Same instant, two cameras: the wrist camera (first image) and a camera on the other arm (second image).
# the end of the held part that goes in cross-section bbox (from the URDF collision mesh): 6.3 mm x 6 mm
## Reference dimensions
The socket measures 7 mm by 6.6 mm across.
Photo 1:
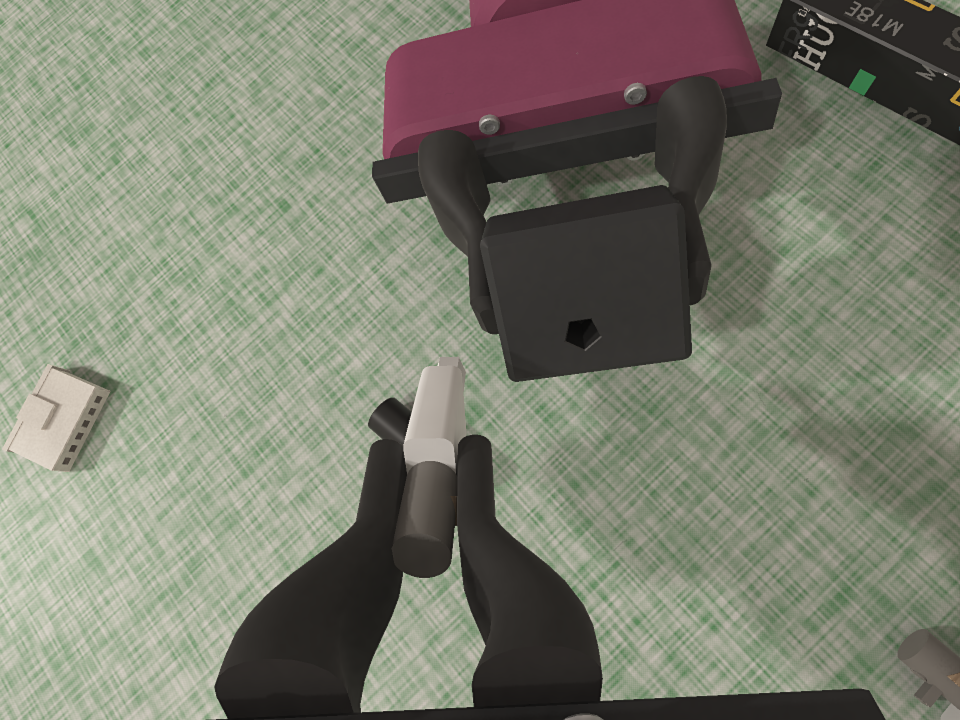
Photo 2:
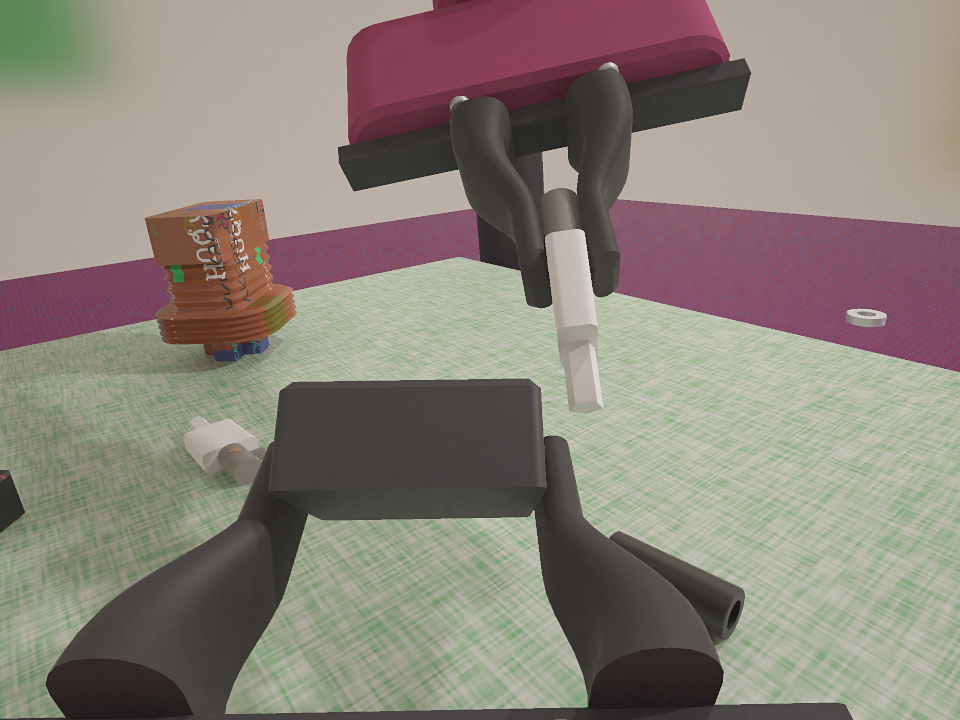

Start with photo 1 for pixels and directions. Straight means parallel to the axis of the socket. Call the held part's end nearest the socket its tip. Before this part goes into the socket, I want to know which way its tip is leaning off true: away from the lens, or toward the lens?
Toward the lens
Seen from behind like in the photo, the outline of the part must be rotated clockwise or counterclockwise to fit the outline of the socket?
counterclockwise
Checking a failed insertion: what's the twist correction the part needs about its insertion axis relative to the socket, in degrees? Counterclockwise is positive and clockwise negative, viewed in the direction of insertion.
9°
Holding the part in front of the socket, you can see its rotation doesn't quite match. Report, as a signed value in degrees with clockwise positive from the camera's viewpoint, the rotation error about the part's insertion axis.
+9 degrees
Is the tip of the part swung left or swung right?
It's swung left.
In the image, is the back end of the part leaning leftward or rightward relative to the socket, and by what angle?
Rightward, 3°
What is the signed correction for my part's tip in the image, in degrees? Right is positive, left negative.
3°
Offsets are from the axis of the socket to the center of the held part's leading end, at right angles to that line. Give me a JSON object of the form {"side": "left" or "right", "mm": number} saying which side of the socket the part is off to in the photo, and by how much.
{"side": "left", "mm": 26}
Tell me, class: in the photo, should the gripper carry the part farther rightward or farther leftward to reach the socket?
It should carry it farther rightward.
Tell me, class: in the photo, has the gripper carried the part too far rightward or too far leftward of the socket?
It has carried it too far leftward.
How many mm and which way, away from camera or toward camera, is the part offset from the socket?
9 mm away from the camera.
